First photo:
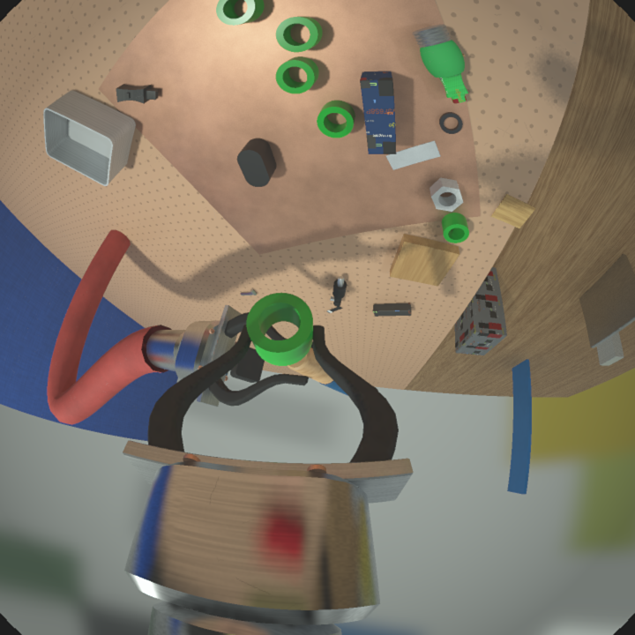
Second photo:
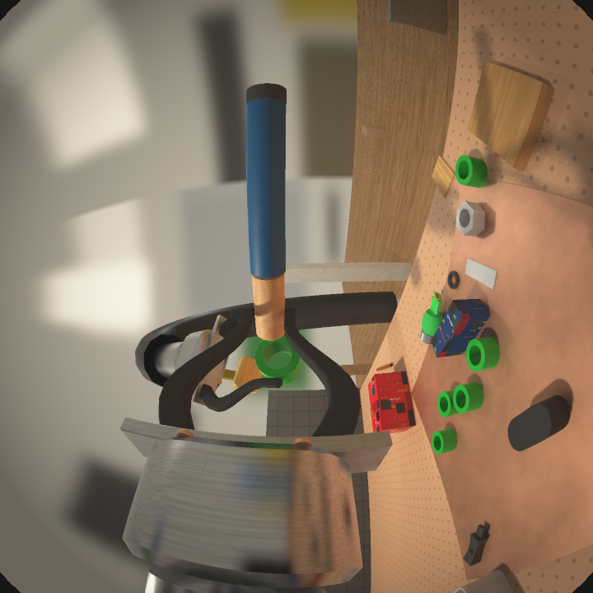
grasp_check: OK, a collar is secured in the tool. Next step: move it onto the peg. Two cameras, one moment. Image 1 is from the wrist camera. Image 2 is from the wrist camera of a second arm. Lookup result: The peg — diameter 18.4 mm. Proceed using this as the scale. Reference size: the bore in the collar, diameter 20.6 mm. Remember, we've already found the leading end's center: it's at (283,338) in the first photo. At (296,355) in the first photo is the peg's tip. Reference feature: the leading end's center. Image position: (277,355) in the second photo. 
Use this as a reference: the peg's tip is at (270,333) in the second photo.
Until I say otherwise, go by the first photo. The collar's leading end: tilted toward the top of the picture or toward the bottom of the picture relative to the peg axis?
down

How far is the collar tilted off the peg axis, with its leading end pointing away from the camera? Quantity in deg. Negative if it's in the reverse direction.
27

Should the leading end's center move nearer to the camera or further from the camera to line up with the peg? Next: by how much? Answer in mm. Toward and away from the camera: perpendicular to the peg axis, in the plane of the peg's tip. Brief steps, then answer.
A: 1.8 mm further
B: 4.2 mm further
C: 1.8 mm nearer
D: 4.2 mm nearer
The first photo: leading end at (283,338), peg at (296,355)
The second photo: leading end at (277,355), peg at (270,333)
Let g be the gap along the axis, d the offset away from the first photo's camera, and s the offset downward in the first photo
s ≈ -4.8 mm
In the first photo it looks 11.1 mm out along the axis: 0.63 g + 0.78 d + 0.02 s = 11.1
In the second photo it looks 15.8 mm out along the axis: 0.82 g + 0.54 d + 0.16 s = 15.8
Solving: g = 23.0 mm, d = -4.2 mm
Final answer: B
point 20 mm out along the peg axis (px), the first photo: (277,344)
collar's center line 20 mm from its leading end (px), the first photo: (279,321)
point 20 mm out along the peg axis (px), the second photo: (272,357)
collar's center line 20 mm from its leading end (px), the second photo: (280,363)
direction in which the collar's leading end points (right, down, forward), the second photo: [-0.08, -0.54, -0.84]
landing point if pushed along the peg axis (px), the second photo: (275,328)
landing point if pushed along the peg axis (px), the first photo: (304,351)
